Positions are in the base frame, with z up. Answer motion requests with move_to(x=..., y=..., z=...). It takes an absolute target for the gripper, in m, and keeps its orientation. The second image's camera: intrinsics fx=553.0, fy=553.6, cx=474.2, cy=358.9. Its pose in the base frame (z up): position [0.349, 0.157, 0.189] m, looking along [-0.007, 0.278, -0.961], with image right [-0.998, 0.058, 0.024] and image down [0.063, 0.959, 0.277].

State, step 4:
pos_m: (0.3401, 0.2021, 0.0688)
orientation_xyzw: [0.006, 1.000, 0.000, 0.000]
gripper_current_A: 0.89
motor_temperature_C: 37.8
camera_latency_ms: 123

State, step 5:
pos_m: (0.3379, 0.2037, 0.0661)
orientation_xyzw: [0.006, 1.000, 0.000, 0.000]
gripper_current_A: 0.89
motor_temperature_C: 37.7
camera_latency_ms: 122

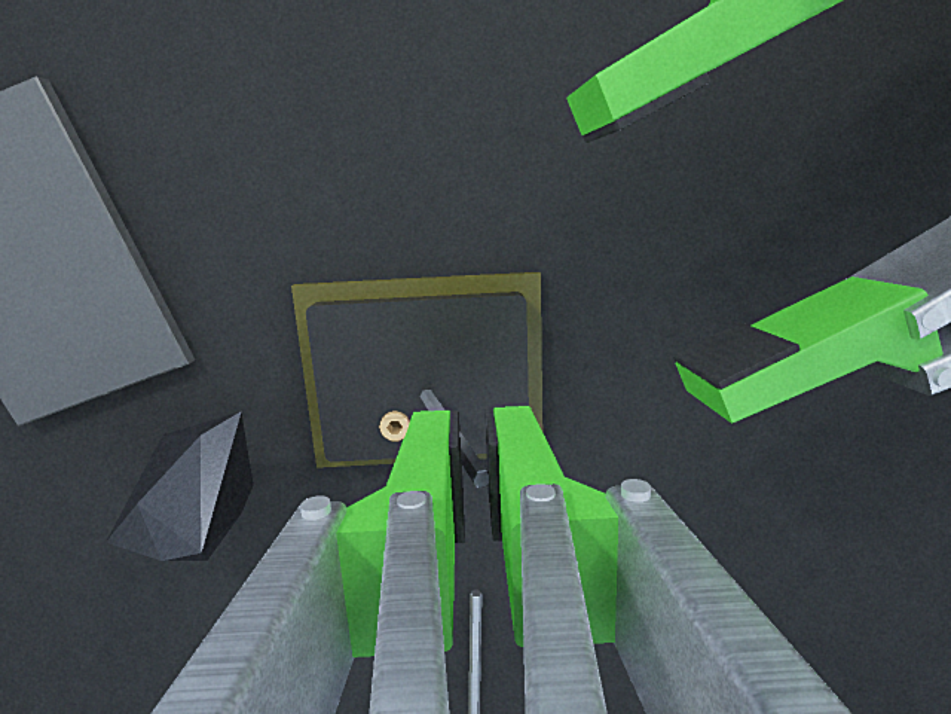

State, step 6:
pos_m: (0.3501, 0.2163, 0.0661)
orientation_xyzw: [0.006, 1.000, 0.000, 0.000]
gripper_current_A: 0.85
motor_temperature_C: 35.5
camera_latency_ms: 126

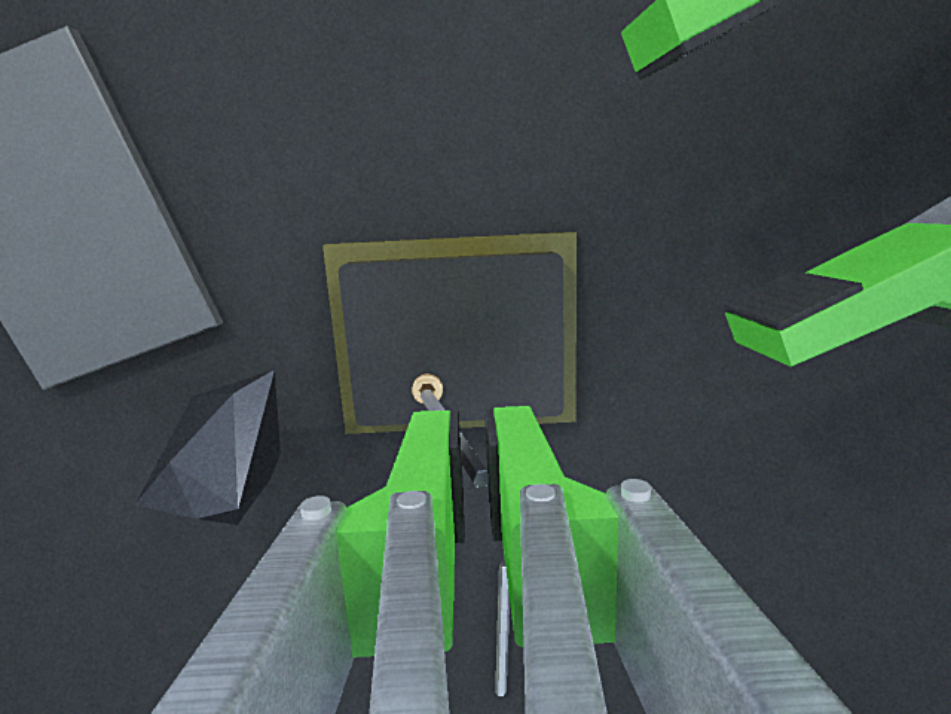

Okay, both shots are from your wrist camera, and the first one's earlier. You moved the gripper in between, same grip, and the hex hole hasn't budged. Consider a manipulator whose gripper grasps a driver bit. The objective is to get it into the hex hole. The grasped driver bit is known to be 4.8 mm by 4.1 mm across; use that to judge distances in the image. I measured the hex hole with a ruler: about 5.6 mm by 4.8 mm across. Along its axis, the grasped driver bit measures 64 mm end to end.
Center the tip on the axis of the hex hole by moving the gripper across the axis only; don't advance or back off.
move_to(x=0.3500, y=0.2153, z=0.0661)
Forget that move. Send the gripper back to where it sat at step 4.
move_to(x=0.3401, y=0.2021, z=0.0688)
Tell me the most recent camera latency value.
126 ms
